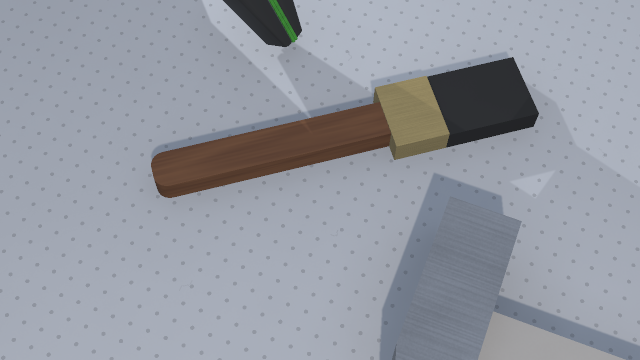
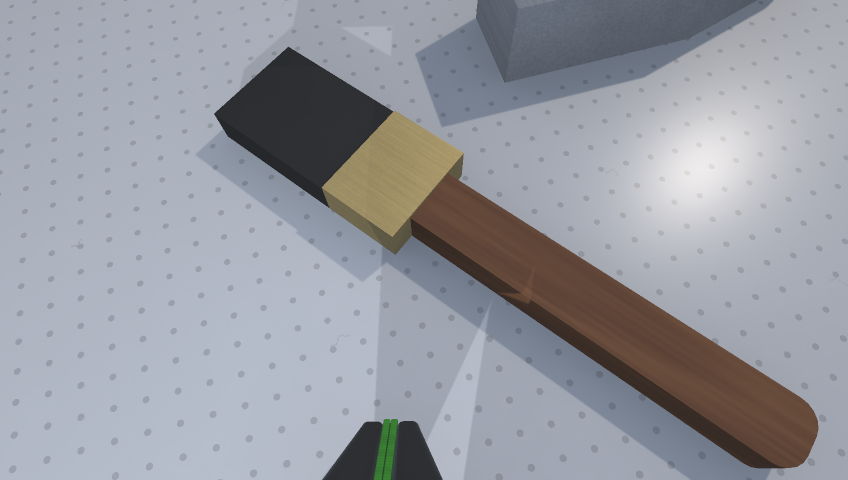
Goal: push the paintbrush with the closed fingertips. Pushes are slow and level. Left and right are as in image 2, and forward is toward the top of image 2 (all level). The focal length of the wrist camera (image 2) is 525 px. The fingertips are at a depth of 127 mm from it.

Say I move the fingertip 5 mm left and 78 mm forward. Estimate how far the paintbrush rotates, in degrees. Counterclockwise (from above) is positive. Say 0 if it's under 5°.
-13
